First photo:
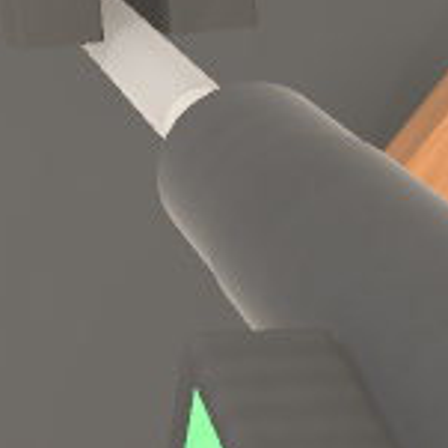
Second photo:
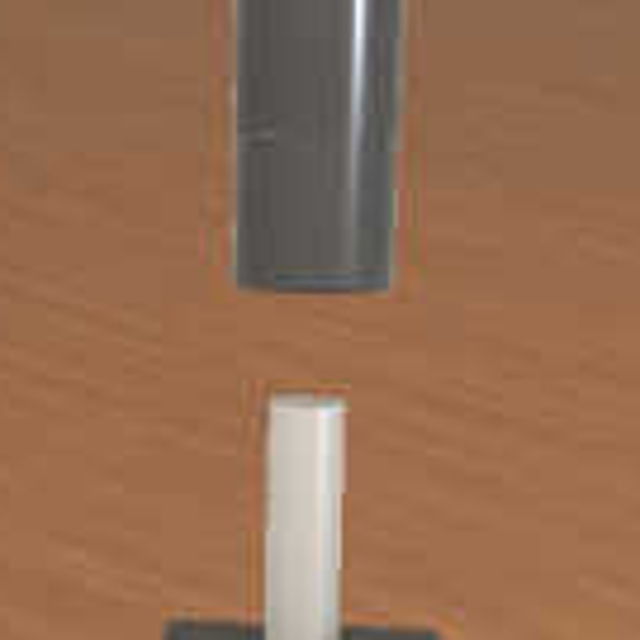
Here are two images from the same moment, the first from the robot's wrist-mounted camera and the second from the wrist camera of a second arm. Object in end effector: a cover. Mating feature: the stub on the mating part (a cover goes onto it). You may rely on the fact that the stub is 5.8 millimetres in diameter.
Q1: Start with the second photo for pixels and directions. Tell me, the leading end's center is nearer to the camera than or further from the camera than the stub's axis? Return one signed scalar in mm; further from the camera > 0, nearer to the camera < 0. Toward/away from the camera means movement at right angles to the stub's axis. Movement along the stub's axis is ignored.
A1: -0.2

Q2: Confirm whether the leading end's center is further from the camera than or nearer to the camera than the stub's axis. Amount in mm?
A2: nearer, 0.2 mm

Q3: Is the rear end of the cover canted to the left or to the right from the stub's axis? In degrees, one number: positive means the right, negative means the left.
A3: -0.1
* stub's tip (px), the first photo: (203, 125)
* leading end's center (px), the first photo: (244, 165)
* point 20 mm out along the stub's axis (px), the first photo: (312, 235)
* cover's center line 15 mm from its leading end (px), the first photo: (338, 258)
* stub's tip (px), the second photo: (307, 401)
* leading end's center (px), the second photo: (311, 287)
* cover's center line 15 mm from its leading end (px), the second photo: (317, 88)
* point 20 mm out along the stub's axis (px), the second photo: (314, 139)
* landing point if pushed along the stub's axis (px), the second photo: (308, 402)
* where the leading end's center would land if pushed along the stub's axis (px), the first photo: (202, 123)
